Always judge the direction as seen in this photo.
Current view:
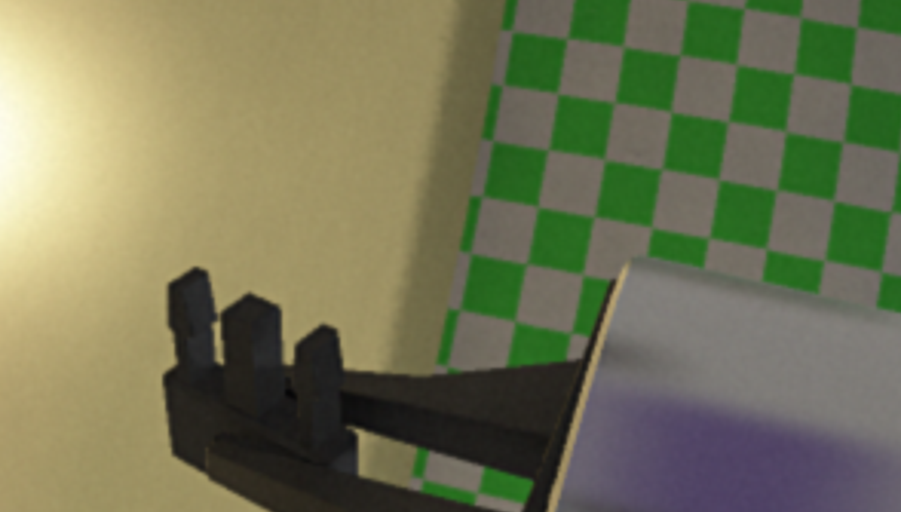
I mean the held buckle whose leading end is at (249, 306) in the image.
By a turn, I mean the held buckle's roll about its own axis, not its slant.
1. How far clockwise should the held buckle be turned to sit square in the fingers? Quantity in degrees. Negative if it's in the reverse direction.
-16
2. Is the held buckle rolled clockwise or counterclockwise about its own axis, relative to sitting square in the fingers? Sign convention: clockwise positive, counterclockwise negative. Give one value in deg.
+16
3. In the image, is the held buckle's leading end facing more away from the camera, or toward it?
toward
